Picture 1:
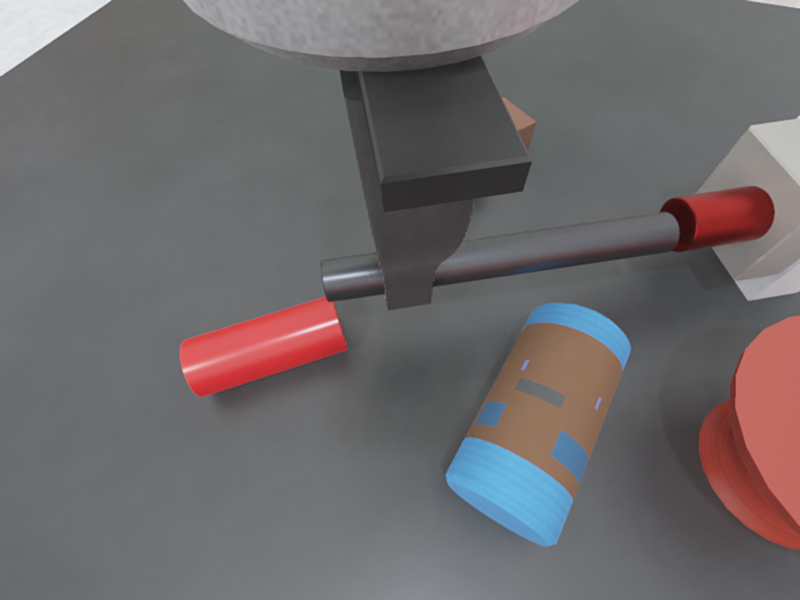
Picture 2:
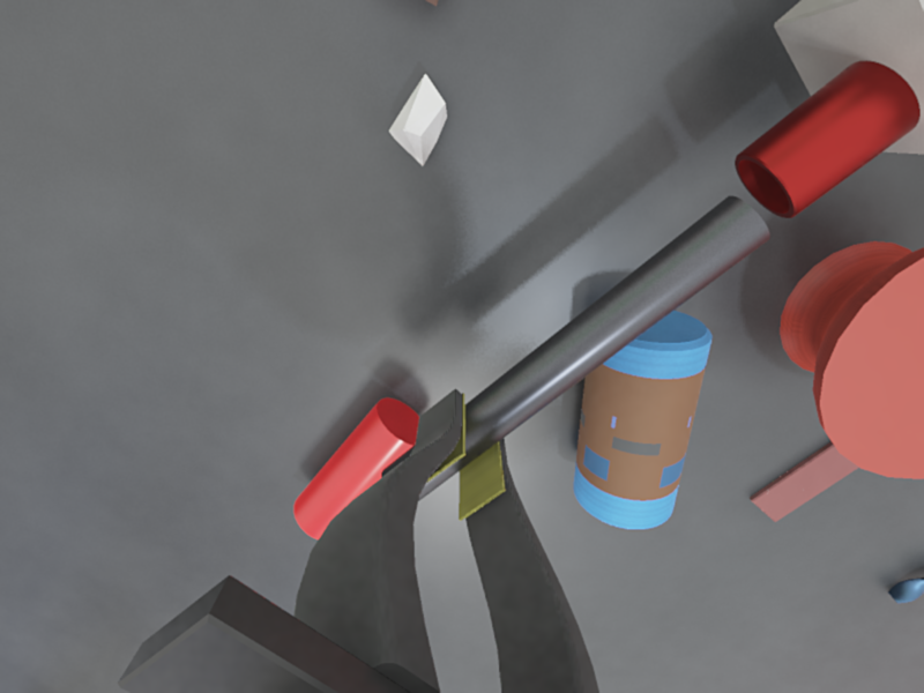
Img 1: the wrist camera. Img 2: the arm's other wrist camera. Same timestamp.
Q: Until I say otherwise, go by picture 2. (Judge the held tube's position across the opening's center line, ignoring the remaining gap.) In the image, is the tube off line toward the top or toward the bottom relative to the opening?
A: Toward the bottom

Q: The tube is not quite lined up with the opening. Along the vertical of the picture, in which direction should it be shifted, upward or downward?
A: Upward

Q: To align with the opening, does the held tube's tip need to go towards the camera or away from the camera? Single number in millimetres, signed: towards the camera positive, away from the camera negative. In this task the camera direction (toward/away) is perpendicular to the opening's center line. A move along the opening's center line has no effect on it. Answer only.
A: 0

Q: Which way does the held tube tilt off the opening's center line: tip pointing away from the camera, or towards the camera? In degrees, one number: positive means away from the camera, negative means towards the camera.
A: 1

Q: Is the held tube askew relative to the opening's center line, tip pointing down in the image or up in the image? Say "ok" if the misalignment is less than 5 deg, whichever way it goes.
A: ok
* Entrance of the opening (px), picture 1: (675, 225)
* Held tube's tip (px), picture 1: (664, 232)
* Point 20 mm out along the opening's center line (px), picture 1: (628, 232)
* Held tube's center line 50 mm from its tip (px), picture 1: (544, 249)
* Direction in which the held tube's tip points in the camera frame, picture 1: [0.99, -0.15, 0.08]
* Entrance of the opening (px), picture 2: (763, 187)
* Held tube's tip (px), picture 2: (747, 218)
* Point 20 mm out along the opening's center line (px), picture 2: (698, 236)
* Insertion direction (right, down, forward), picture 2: [0.74, -0.61, -0.28]
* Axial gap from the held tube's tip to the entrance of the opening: 8 mm
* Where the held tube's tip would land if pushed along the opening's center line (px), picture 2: (773, 198)
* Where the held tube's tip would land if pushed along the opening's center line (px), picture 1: (682, 229)
